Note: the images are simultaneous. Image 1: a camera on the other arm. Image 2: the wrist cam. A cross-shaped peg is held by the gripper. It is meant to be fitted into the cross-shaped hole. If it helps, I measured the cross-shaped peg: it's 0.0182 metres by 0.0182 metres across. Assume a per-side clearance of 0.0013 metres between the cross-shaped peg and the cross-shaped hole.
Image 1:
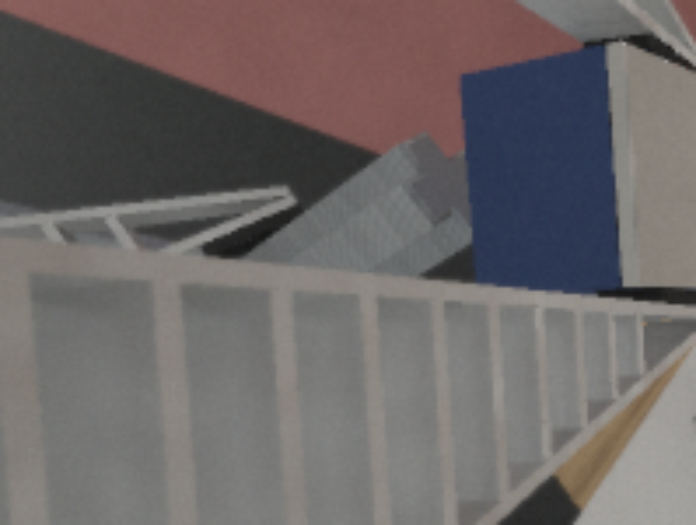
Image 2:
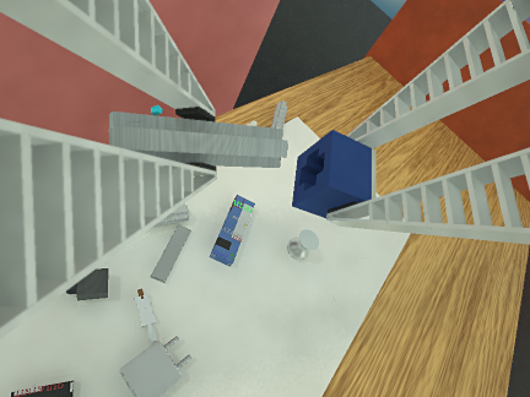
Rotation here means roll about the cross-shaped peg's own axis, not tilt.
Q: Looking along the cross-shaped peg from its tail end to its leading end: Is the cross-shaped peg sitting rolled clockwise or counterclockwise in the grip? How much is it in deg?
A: Clockwise, 11°
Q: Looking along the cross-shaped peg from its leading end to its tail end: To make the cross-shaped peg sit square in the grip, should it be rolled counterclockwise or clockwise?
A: Clockwise
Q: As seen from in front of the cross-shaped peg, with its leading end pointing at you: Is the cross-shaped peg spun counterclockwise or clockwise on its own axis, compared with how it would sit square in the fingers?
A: Counterclockwise
